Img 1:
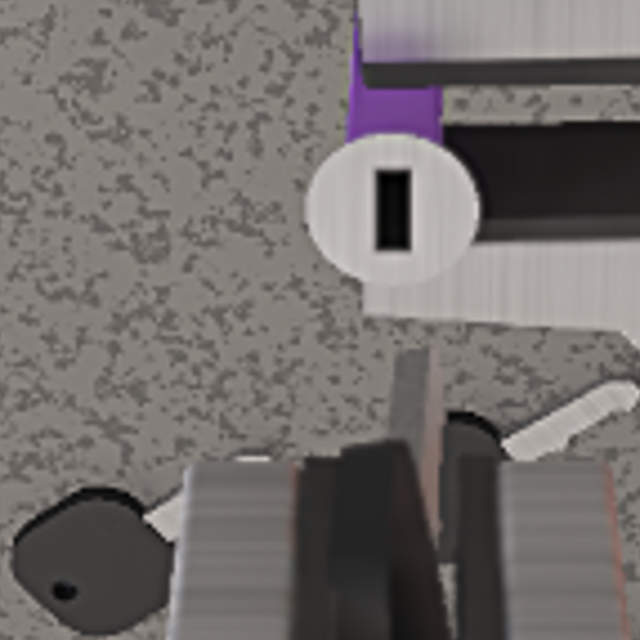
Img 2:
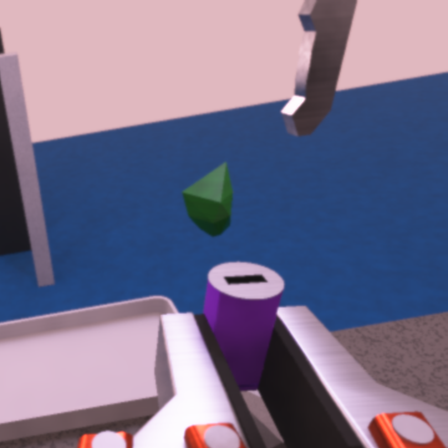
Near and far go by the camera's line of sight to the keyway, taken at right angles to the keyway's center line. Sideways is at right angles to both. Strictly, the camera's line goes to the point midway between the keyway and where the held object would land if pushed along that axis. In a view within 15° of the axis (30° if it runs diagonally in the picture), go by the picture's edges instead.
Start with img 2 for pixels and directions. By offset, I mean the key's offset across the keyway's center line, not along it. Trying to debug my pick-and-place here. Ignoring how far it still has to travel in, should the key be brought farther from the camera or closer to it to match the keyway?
Farther
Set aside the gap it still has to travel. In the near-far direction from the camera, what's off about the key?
It's too near the camera.
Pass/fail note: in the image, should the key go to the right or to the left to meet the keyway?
To the left
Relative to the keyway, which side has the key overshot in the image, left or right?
Right
